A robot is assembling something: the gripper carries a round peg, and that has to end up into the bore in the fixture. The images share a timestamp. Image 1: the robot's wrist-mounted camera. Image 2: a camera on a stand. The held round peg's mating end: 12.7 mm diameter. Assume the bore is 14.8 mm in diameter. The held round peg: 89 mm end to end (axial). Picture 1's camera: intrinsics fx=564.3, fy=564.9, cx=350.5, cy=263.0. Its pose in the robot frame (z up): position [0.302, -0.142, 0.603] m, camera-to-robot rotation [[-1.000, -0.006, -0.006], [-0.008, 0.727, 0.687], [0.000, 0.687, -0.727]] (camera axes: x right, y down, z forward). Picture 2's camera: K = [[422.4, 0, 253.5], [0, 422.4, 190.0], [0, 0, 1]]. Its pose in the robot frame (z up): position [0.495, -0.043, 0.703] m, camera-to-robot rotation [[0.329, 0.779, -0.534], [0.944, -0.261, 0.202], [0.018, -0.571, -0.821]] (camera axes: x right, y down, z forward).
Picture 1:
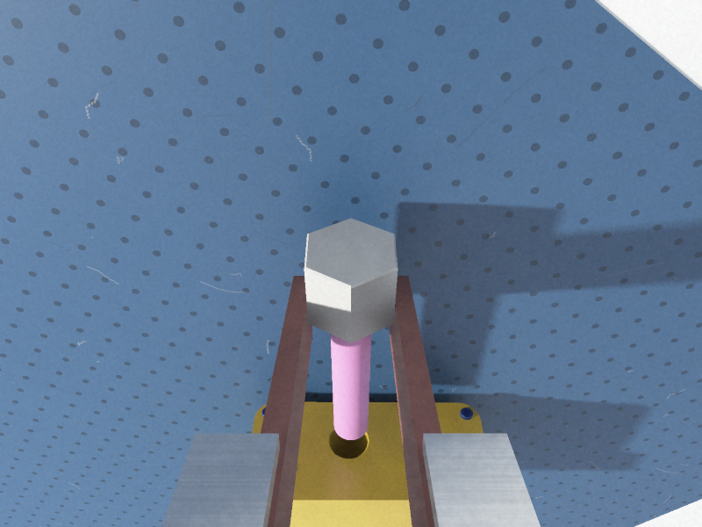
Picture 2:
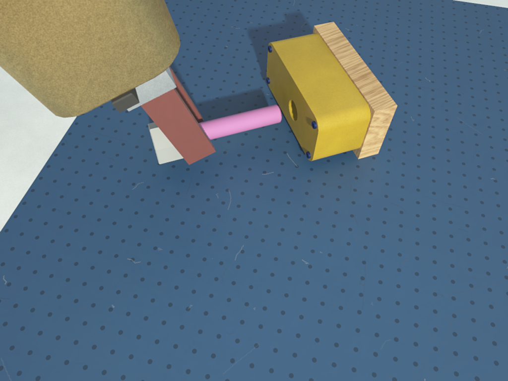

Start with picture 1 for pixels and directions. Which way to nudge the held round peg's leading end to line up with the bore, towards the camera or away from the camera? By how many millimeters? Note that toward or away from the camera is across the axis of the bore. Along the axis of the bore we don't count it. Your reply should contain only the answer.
0.0 mm
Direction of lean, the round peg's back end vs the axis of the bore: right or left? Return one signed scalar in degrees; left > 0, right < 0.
0
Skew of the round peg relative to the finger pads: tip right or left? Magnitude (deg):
0°
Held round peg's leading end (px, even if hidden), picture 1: [351, 425]
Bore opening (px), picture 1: [348, 440]
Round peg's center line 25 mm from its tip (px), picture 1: [351, 387]
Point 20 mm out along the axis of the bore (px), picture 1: [349, 412]
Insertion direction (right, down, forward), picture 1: [-0.01, 0.73, 0.69]
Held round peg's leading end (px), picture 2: [278, 113]
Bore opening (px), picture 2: [293, 110]
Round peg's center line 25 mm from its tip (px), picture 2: [245, 121]
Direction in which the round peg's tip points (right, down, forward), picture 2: [0.94, -0.27, 0.21]
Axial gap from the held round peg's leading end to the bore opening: 10.5 mm
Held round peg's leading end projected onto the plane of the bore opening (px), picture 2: [292, 109]
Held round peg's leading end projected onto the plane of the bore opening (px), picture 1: [350, 440]
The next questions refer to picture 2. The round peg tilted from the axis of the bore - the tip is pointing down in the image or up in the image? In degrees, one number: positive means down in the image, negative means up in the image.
0
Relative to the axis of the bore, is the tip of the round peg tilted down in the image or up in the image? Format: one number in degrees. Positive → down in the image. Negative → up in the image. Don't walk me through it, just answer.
0
